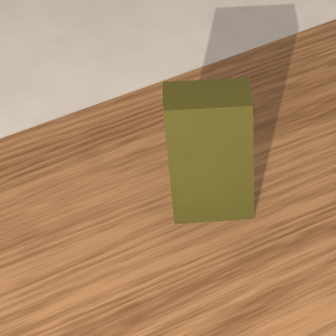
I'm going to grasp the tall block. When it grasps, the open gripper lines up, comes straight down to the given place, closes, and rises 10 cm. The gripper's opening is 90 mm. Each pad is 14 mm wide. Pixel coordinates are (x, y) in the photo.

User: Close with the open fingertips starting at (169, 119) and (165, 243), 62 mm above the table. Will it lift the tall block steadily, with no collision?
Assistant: No
